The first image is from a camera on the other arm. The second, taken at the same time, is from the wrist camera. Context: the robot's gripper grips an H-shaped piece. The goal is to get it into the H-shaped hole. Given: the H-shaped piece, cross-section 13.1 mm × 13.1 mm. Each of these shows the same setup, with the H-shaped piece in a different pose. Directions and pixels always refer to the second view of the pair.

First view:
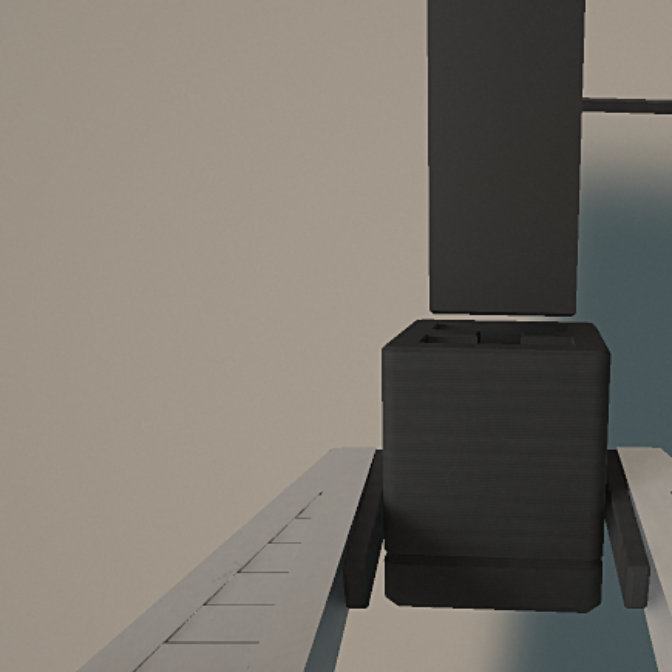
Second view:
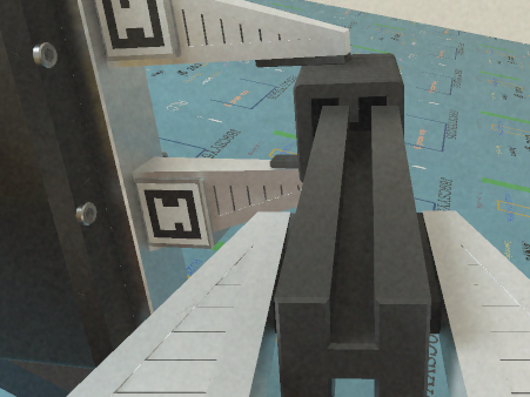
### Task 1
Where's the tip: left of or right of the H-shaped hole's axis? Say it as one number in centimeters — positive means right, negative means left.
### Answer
0.2
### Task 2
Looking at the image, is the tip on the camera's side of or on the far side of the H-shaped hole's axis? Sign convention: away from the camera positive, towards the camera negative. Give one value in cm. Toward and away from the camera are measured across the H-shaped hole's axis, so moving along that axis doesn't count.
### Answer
0.0
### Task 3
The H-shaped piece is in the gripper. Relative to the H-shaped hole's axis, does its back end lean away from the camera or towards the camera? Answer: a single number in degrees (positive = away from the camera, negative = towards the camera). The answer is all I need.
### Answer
0
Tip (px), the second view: [360, 140]
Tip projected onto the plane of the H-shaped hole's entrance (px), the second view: [360, 136]

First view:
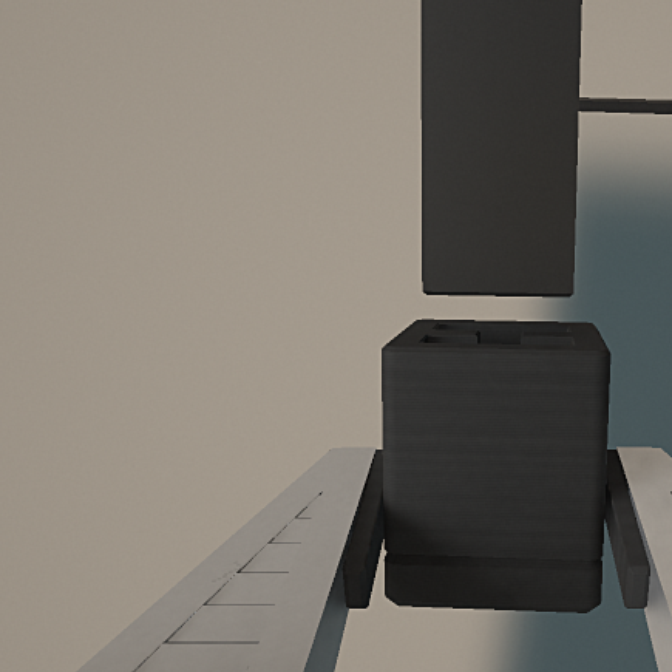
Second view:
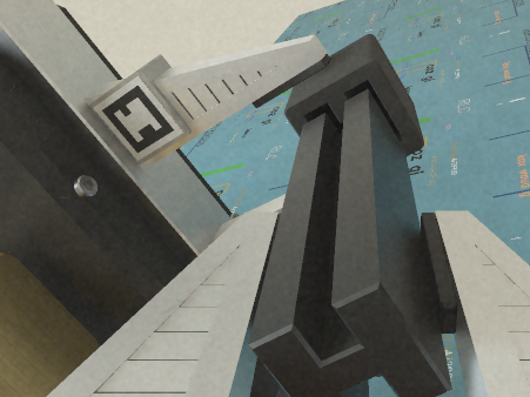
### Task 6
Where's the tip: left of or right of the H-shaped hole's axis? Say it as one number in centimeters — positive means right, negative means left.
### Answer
0.0
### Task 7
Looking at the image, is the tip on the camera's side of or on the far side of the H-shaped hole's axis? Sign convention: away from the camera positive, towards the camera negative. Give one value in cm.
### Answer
0.0
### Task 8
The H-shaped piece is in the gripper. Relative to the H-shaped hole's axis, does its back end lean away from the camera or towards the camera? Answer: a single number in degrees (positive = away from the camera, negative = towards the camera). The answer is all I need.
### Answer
0
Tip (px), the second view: [354, 137]
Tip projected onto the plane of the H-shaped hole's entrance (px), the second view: [354, 129]

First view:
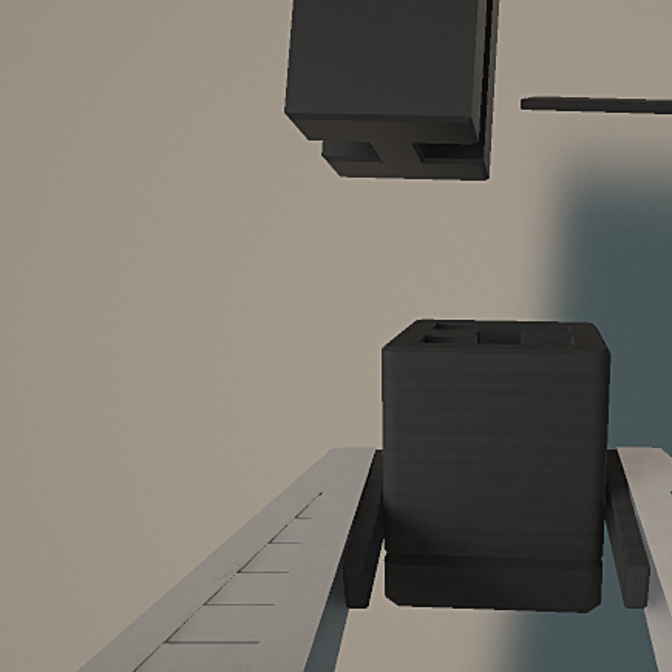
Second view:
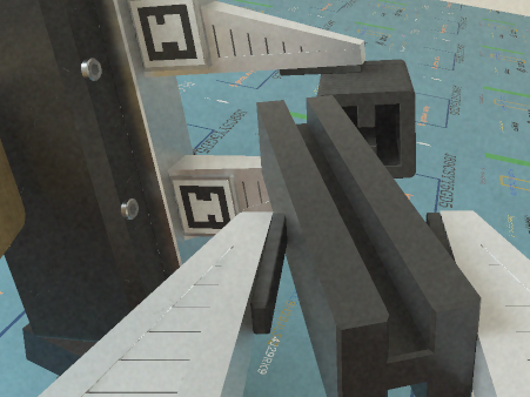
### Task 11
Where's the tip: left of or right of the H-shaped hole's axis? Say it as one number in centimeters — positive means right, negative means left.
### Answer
-1.3
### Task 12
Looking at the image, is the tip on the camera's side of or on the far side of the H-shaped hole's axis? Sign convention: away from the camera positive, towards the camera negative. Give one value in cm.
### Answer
-0.6
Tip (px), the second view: [296, 133]
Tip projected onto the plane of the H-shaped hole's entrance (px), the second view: [303, 104]

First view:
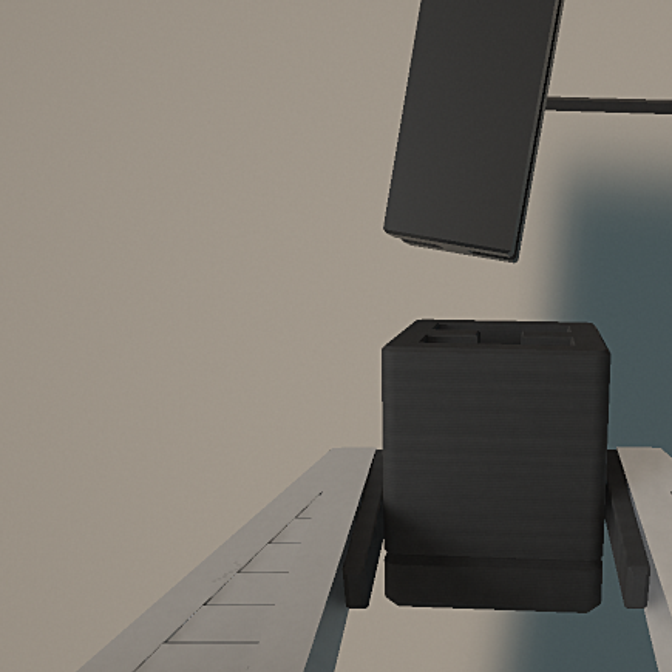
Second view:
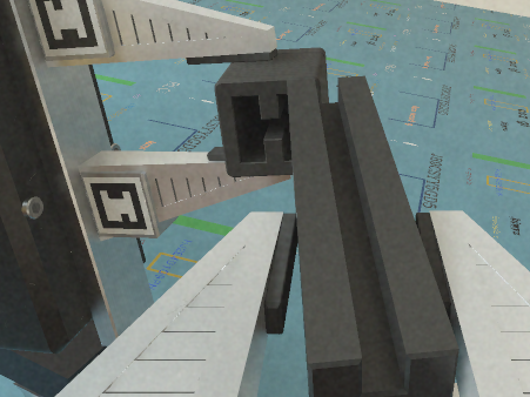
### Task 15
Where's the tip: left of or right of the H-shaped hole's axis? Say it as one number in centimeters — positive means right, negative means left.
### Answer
0.9
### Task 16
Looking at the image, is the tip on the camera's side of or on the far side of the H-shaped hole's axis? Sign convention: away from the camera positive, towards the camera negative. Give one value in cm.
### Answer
-0.9
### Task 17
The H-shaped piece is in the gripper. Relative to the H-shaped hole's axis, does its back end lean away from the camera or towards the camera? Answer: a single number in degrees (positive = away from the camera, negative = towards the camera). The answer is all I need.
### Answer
7
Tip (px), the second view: [326, 111]
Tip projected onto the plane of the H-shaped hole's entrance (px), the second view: [328, 98]

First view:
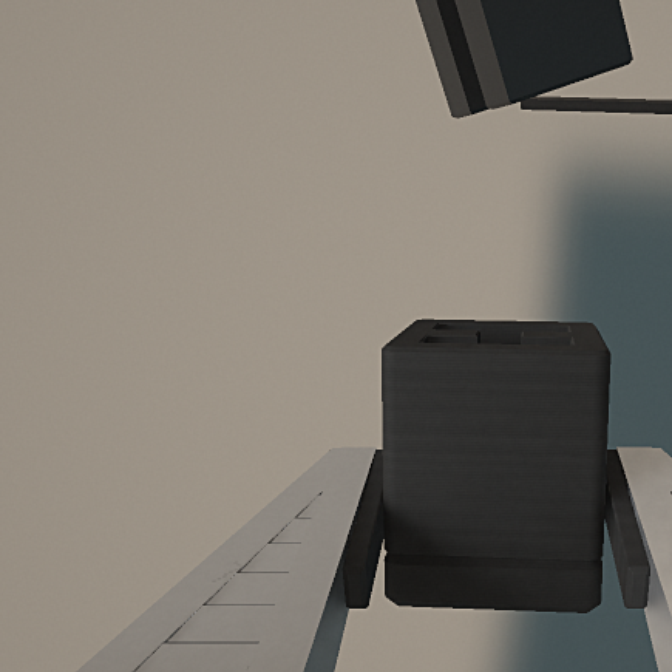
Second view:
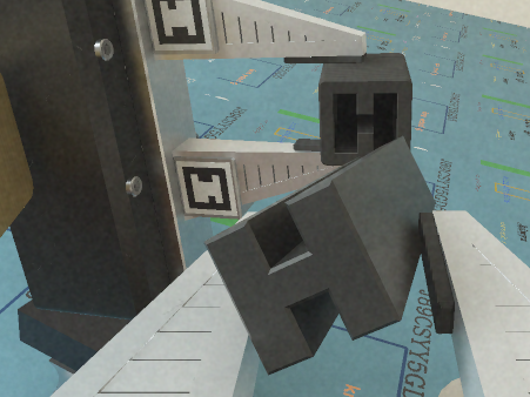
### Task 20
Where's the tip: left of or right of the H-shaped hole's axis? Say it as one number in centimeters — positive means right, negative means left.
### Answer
0.3
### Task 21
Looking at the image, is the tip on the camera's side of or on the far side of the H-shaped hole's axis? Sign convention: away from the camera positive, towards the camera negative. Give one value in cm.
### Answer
0.3
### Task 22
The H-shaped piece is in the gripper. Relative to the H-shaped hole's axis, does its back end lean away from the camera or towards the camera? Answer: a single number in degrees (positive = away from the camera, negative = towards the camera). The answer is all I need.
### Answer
-18
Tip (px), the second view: [386, 184]
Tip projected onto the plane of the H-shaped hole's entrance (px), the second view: [382, 138]
